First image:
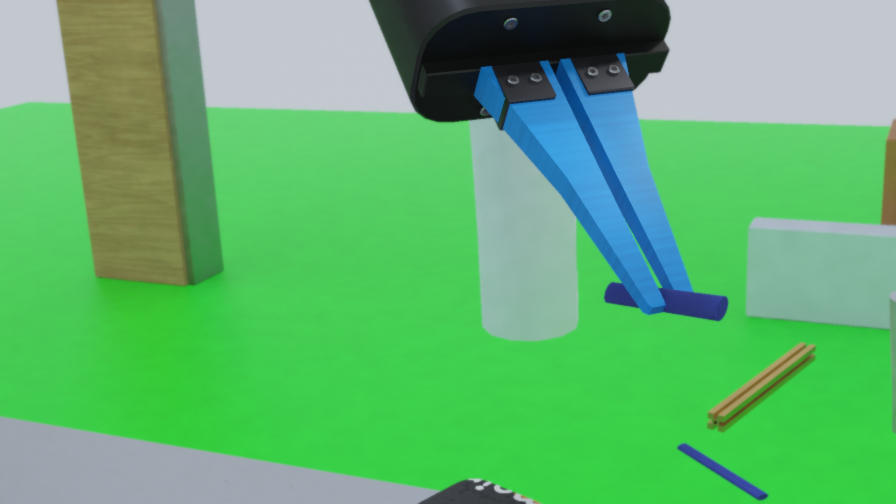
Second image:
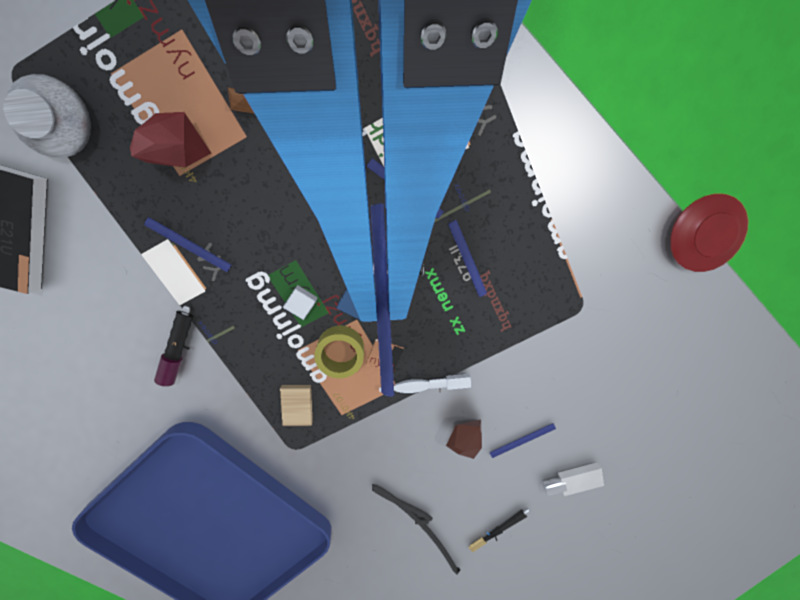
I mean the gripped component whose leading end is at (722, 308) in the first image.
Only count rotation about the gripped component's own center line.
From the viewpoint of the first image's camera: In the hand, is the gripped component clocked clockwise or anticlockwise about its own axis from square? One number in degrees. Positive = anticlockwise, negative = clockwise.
-29
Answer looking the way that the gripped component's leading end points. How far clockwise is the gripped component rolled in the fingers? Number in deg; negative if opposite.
-29
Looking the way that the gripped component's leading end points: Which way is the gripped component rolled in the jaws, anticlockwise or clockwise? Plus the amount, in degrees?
Anticlockwise, 29°
